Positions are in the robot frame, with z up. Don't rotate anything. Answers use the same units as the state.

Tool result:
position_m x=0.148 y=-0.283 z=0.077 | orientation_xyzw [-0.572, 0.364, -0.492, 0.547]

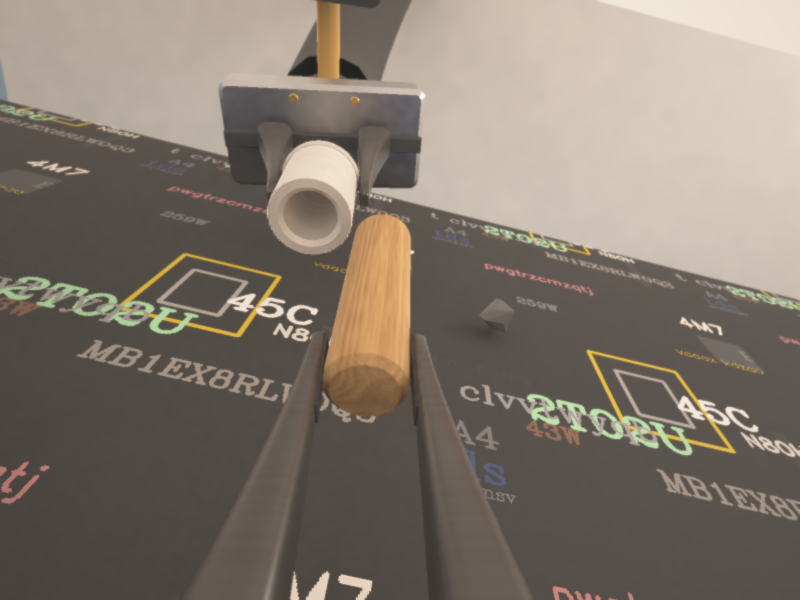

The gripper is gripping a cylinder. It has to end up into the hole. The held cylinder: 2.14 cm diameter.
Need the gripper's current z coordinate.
0.077
